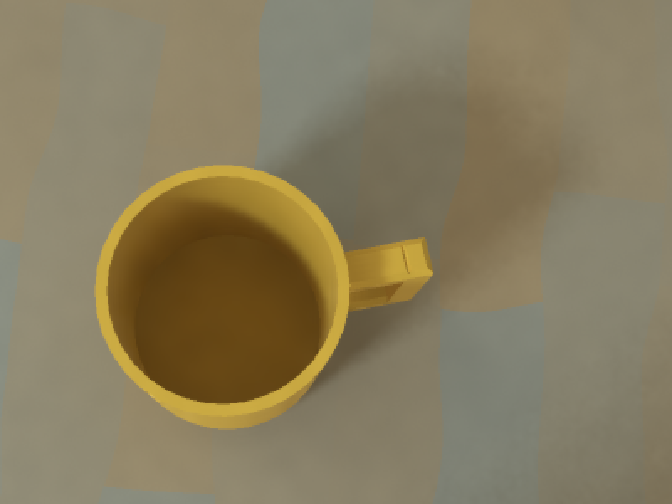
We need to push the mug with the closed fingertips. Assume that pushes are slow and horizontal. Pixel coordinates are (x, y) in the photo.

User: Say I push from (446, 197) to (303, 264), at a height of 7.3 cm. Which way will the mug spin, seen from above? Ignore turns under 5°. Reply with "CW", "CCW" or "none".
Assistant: none

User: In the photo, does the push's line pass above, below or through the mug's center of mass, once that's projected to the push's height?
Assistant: Through it
